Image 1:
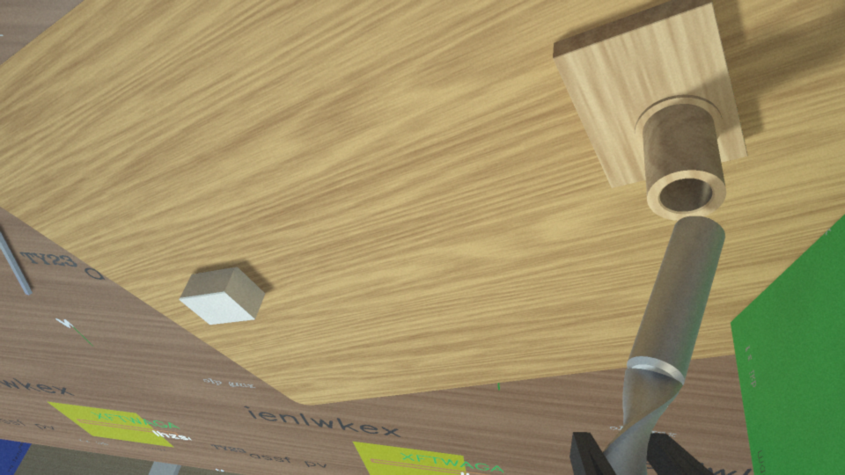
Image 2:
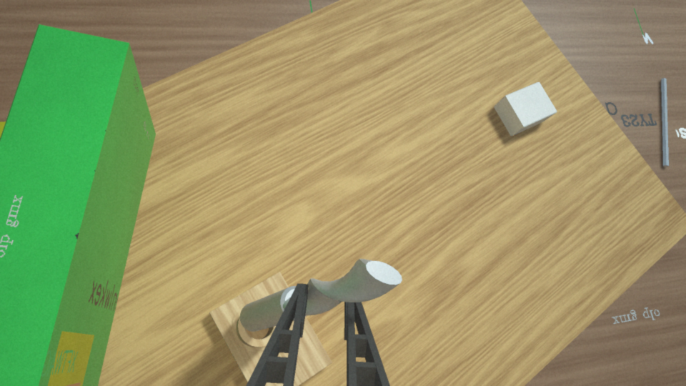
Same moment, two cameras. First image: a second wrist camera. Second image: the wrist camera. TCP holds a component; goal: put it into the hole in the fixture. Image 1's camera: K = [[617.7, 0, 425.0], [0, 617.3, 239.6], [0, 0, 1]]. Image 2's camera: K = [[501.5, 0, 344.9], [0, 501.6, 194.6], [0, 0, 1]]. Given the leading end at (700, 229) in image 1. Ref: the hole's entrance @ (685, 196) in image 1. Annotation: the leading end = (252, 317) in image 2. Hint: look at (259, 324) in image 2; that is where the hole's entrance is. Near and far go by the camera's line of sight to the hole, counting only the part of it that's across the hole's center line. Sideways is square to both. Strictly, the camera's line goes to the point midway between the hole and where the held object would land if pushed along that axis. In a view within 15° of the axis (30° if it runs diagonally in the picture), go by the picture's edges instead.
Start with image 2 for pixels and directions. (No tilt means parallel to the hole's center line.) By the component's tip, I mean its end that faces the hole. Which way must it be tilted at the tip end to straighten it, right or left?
right
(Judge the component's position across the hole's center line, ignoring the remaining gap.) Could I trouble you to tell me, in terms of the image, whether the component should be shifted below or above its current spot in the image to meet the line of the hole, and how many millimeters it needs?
Below, 2.5 mm
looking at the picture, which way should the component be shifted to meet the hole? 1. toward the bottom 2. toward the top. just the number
1
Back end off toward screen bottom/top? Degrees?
Toward screen top, 4°
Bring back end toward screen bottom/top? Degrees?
Toward screen bottom, 4°
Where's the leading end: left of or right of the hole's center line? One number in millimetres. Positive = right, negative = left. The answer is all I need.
-3.7
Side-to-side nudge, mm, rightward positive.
3.7 mm
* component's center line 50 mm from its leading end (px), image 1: (644, 406)
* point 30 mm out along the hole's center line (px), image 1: (698, 296)
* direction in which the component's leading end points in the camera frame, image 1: [0.45, -0.73, 0.51]
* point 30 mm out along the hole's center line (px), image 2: (265, 320)
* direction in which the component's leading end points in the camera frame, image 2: [-0.51, 0.32, 0.80]
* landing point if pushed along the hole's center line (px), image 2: (251, 318)
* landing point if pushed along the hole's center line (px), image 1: (697, 205)
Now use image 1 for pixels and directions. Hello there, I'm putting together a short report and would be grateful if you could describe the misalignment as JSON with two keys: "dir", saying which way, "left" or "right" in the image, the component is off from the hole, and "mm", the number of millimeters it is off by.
{"dir": "right", "mm": 2.3}
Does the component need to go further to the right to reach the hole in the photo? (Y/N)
N
